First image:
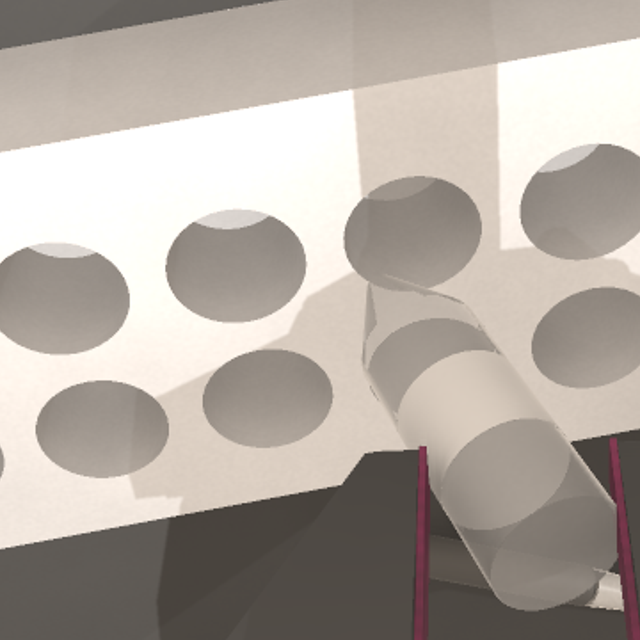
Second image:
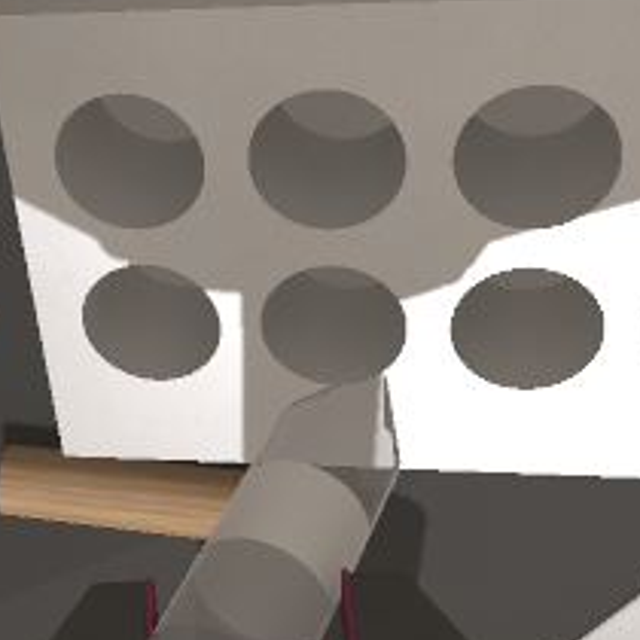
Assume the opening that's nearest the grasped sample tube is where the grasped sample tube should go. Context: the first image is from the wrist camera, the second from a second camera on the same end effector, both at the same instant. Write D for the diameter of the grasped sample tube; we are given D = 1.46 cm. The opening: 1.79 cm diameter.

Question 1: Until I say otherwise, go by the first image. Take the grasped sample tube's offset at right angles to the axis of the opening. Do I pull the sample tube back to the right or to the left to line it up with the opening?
right
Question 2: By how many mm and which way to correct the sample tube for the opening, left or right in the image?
5.4 mm right
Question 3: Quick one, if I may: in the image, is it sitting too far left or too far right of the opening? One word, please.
left
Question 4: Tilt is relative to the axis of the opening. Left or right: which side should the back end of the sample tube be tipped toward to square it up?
Left
